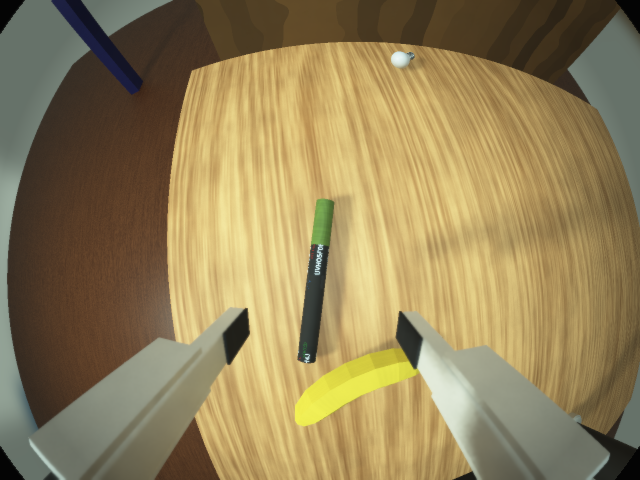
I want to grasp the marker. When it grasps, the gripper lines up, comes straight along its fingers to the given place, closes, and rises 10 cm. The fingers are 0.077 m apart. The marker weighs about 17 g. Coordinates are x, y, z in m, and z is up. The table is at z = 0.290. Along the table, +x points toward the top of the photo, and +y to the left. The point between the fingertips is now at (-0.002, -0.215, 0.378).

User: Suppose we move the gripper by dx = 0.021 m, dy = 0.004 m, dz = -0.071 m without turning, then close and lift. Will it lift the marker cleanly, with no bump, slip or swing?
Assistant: No.
